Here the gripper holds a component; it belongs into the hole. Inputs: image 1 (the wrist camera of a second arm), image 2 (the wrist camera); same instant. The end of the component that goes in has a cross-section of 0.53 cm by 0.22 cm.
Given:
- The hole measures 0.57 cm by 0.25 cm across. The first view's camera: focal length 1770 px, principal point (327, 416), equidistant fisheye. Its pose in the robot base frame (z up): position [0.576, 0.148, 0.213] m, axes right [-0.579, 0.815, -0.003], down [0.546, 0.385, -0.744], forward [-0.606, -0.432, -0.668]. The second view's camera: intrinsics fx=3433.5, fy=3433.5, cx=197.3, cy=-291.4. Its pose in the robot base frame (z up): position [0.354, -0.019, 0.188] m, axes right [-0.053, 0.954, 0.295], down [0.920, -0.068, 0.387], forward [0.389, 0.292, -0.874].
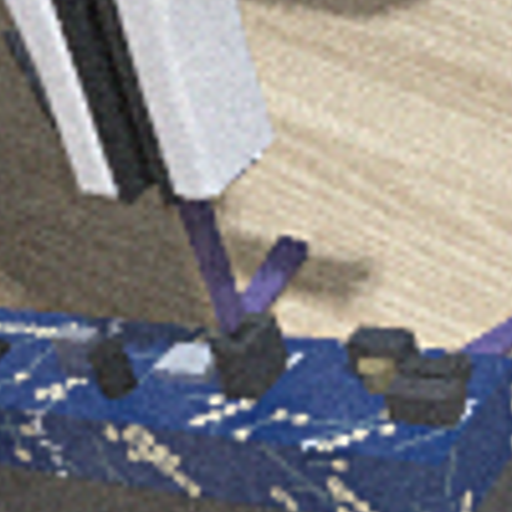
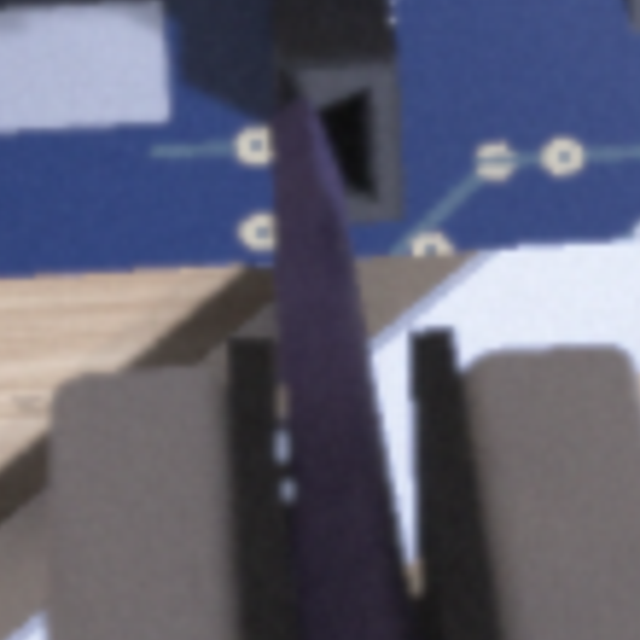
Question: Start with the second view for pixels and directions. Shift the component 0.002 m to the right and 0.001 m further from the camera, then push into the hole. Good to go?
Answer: No. Turn the component 15 degrees clockwise, as seen from its tail end. Then make that move, and push it straight in.
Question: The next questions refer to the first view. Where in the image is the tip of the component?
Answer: (232, 322)
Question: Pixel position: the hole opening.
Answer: (241, 328)
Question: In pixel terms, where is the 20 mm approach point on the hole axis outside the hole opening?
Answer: (200, 200)
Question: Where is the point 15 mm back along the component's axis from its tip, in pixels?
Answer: (202, 228)
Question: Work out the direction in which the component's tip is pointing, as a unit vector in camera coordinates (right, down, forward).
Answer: [0.23, 0.80, 0.56]
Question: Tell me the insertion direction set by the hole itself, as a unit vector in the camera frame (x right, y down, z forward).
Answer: [0.24, 0.80, 0.54]
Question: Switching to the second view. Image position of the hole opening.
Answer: (341, 146)
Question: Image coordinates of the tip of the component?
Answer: (301, 144)
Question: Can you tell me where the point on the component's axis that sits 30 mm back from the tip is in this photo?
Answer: (354, 583)
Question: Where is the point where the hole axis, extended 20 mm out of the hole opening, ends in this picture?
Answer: (372, 415)
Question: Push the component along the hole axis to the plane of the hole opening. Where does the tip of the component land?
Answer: (300, 137)
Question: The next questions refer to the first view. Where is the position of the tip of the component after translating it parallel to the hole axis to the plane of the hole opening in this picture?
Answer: (233, 325)
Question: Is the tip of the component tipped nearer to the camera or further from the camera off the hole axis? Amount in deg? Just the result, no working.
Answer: further, 1 degree
